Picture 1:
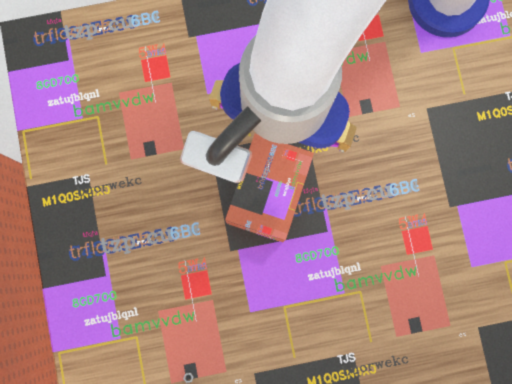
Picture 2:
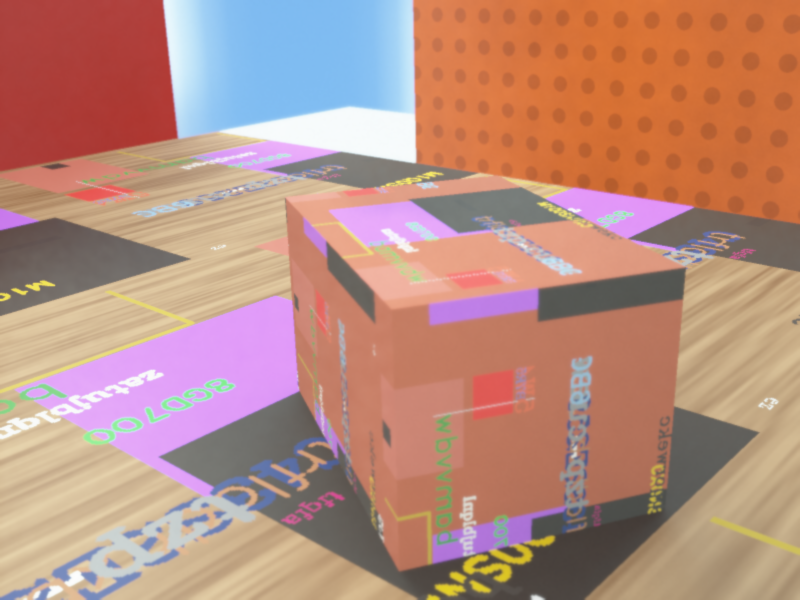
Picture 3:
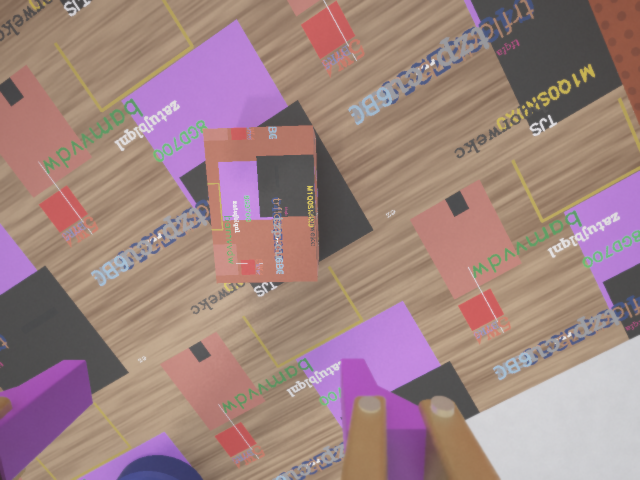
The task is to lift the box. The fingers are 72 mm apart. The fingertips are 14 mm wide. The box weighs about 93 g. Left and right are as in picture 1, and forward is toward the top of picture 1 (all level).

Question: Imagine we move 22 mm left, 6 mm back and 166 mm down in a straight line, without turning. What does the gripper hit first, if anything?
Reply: The box
